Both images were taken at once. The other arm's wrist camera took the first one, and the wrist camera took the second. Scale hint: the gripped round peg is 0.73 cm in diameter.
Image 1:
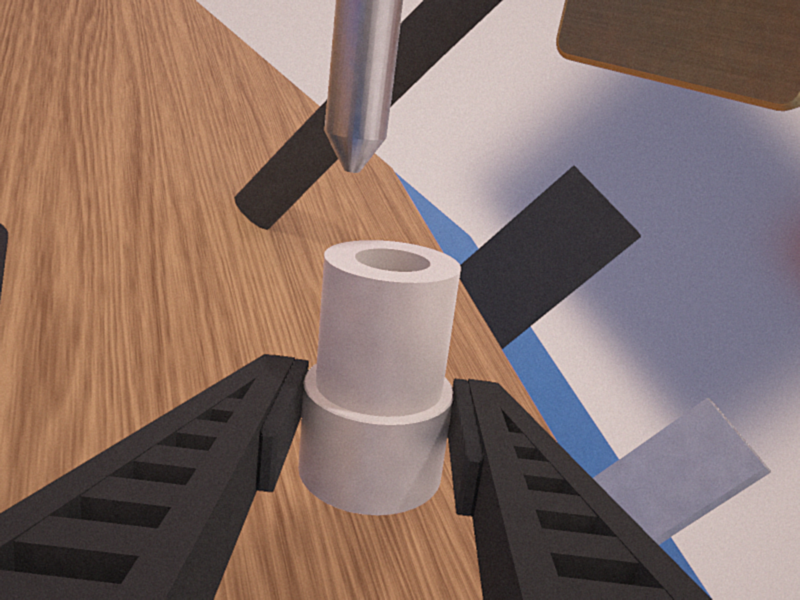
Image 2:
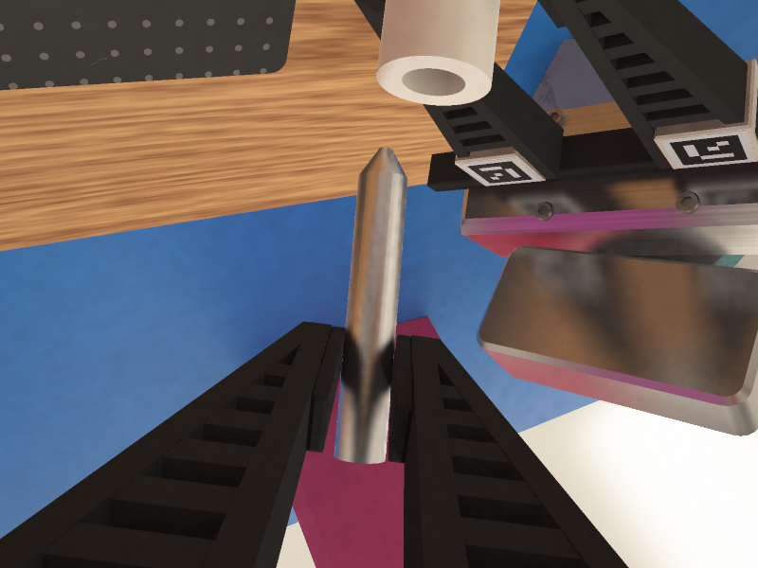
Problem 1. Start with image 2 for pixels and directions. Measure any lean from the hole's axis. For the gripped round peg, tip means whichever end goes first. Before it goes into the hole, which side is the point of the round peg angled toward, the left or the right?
It's angled toward the left.
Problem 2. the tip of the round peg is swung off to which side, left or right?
left
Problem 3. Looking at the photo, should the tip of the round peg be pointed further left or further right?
It should be pointed further right.
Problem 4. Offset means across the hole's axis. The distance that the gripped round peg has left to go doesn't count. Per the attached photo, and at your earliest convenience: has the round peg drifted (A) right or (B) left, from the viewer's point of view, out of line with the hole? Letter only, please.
B
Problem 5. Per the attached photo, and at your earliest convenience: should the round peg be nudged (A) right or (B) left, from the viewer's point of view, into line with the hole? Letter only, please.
A
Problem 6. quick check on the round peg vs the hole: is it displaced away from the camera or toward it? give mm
away from the camera, 2.4 mm
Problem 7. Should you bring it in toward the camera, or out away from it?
In toward the camera
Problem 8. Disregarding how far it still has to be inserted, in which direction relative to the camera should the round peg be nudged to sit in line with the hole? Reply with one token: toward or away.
toward
